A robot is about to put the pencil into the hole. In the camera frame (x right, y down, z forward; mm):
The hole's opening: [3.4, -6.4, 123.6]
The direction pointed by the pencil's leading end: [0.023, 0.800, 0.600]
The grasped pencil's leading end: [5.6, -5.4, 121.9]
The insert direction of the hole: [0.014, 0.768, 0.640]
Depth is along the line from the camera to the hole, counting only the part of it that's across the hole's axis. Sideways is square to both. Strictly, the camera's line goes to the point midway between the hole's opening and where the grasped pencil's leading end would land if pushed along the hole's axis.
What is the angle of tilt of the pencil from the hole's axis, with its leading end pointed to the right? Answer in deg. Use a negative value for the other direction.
+0.6
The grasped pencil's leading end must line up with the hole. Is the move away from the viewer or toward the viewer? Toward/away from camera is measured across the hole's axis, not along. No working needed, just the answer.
Away
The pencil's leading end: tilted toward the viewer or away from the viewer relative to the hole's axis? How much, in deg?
Toward, 2.9 degrees
